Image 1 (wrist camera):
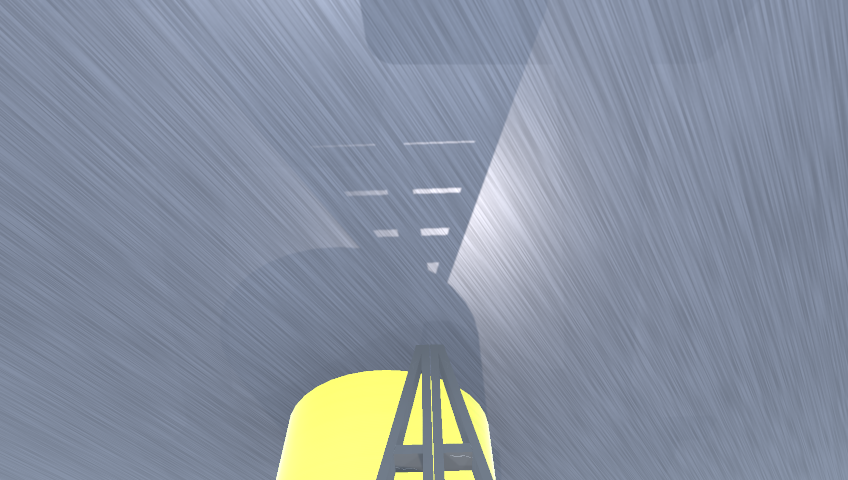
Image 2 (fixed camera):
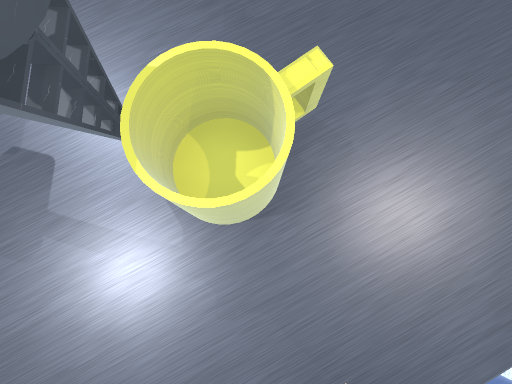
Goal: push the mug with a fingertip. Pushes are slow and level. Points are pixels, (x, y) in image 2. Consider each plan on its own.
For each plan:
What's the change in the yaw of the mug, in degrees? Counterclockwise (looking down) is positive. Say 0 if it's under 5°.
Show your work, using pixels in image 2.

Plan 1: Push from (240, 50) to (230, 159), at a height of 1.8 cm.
Center of mass: (229, 146)
The line of the push goes through the center of mass.
That leaves almost no lever to turn it.
Answer: 0

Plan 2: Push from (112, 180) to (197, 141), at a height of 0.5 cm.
Center of mass: (229, 146)
Looking along the push, its line passes 2.0 cm left of the center of mass.
Pushing on the left turns it clockwise.
Answer: -12

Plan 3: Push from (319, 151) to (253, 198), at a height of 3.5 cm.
Center of mass: (229, 146)
Looking along the push, its line passes 3.0 cm left of the center of mass.
Pushing on the left turns it clockwise.
Answer: -28

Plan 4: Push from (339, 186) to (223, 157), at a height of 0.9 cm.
Center of mass: (229, 146)
Looking along the push, its line passes 0.1 cm left of the center of mass.
That leaves almost no lever to turn it.
Answer: 0
